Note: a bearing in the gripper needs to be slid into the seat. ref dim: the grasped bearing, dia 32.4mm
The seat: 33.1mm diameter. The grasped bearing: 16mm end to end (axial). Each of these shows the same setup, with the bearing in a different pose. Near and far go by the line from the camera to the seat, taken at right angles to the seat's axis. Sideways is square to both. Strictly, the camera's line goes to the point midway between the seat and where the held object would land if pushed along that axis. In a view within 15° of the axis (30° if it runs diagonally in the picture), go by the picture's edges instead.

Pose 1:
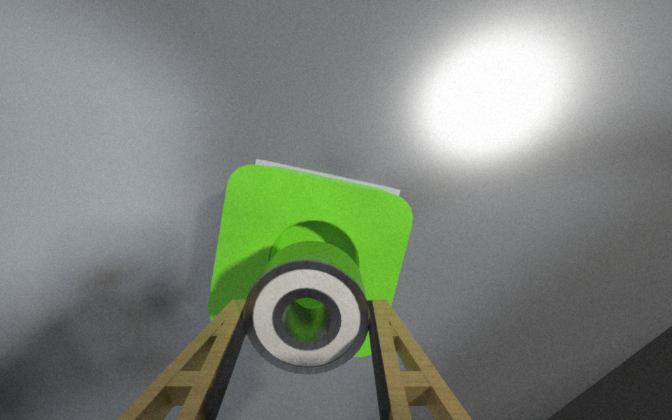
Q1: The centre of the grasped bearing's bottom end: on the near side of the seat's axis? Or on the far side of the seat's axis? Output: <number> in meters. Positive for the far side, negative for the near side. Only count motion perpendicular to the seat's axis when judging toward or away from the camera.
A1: 0.002
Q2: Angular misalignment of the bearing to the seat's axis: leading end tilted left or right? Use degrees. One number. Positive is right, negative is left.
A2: -1
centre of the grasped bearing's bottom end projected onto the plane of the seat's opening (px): x=315, y=269

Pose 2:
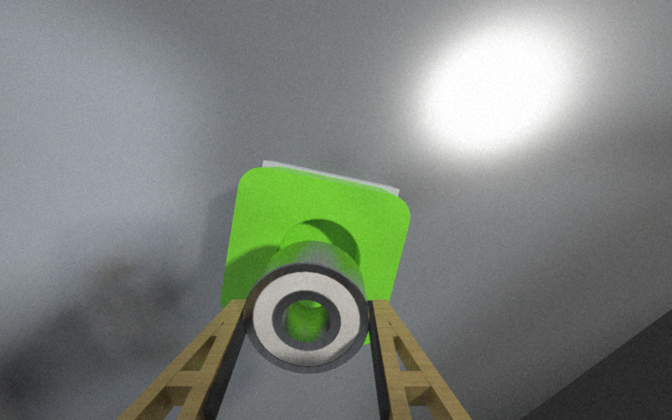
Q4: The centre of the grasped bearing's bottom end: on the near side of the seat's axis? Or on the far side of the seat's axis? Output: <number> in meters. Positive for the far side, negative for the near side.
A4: 0.000
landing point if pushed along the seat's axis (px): x=318, y=260

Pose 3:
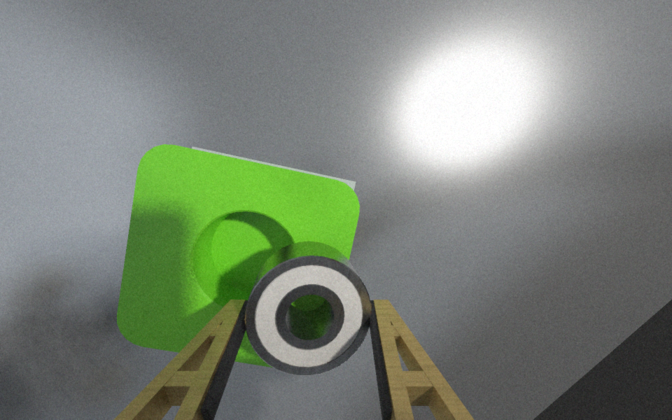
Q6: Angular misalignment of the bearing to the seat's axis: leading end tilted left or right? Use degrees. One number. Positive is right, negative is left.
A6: -5
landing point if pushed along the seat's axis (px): x=308, y=287

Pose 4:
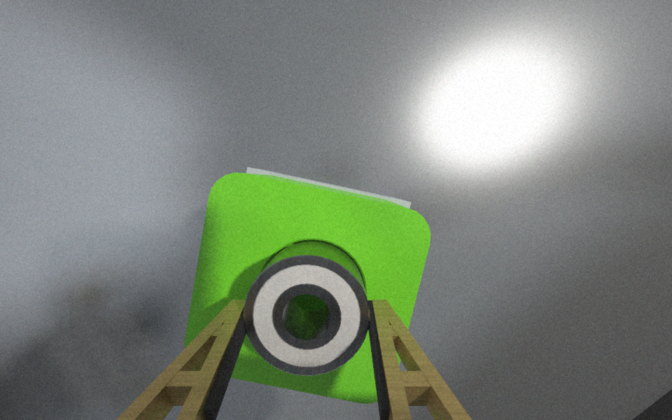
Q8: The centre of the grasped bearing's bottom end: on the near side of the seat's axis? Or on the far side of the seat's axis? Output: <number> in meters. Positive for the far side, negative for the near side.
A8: 0.000
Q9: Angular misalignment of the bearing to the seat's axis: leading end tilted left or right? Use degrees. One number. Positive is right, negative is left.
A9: 0
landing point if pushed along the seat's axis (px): x=311, y=292

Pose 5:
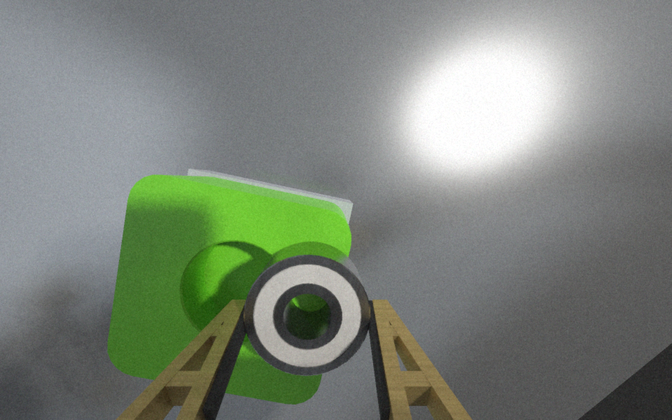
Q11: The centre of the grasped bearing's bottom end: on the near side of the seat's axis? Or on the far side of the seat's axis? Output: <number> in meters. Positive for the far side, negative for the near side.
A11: -0.011
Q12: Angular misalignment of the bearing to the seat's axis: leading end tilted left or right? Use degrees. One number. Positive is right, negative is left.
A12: -1
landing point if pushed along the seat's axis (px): x=310, y=291

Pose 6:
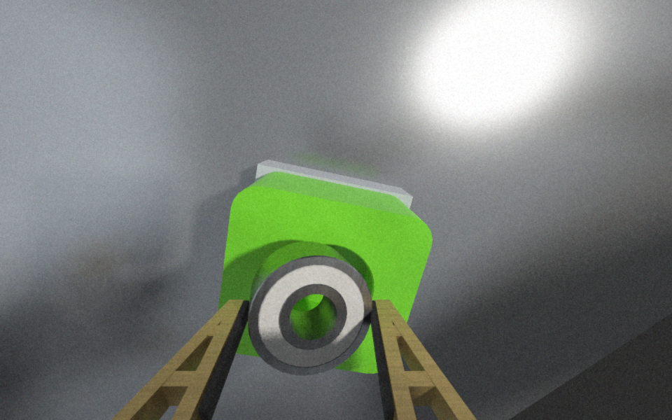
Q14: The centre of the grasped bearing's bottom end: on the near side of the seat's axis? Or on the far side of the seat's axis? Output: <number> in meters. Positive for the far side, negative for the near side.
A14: -0.005
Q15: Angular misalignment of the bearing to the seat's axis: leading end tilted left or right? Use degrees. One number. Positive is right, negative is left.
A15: -12
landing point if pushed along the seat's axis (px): x=307, y=274

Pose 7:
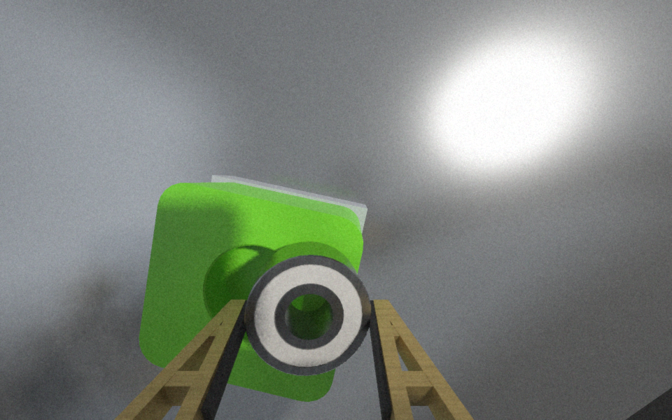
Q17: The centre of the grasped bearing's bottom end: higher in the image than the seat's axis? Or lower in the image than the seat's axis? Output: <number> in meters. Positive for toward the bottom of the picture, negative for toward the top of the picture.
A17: -0.003
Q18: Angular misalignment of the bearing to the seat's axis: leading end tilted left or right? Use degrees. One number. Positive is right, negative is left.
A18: -10
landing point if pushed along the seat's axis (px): x=310, y=286

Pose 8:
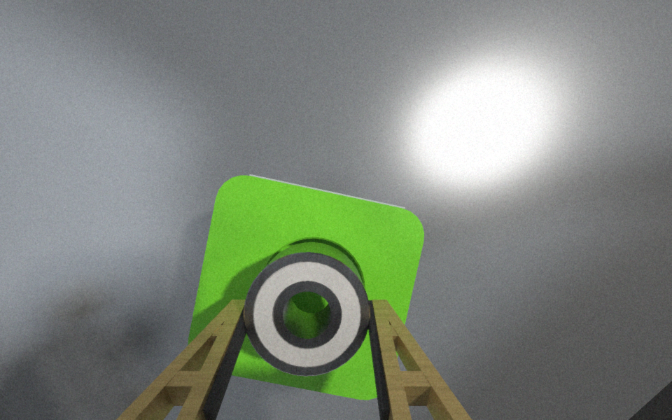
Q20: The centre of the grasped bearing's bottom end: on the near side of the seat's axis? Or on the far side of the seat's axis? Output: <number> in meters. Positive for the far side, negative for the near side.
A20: 0.000
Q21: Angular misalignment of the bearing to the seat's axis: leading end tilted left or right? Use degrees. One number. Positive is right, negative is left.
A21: 0
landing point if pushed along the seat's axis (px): x=312, y=289
